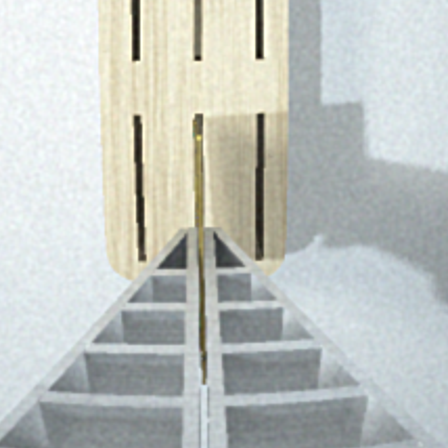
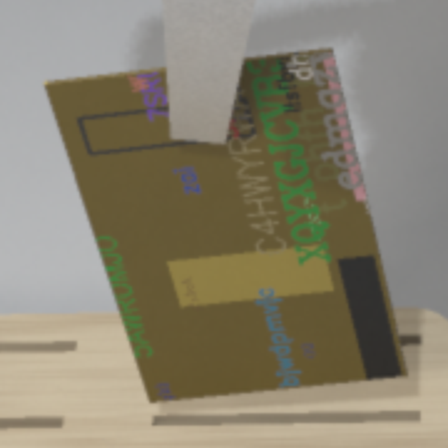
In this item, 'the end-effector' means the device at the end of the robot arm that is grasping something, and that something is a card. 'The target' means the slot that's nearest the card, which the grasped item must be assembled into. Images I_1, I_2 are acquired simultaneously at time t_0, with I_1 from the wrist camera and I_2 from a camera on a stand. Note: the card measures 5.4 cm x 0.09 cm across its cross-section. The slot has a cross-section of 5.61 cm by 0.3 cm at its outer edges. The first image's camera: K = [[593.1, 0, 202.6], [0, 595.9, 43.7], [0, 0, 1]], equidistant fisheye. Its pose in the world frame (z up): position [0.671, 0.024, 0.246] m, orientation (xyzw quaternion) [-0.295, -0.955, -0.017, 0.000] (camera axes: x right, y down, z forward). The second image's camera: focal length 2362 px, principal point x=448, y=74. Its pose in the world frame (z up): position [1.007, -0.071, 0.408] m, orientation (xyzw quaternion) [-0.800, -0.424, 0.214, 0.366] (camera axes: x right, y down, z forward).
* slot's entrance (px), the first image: x=199, y=190
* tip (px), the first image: x=195, y=196
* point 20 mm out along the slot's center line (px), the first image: x=200, y=207
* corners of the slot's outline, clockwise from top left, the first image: x=194, y=114, x=203, y=113, x=204, y=261, x=196, y=262
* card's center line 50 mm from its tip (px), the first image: x=198, y=229
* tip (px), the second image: x=278, y=389
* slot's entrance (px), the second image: x=286, y=418
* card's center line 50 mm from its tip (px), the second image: x=227, y=210
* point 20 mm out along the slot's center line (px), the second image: x=279, y=352
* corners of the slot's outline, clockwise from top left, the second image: x=153, y=415, x=420, y=410, x=420, y=421, x=152, y=426
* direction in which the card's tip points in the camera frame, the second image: [0.15, 0.77, 0.62]
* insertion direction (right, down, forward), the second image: [0.03, 0.77, 0.64]
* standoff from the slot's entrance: 10.6 mm
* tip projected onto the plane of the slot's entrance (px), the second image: x=282, y=423
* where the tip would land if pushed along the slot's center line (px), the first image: x=195, y=188
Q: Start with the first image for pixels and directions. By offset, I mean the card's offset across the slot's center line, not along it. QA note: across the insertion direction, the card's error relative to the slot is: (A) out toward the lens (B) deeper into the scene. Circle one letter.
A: A
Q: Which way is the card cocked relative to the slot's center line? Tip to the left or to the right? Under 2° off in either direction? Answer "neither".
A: neither
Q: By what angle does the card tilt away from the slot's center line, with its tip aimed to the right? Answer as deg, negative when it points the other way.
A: -1
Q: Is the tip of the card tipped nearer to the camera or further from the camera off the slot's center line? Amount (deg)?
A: further, 7°
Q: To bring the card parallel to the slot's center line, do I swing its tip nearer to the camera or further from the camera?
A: nearer
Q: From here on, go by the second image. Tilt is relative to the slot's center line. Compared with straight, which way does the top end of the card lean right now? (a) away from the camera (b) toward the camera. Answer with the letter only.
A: a
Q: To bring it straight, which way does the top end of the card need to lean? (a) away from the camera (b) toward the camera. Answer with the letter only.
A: b
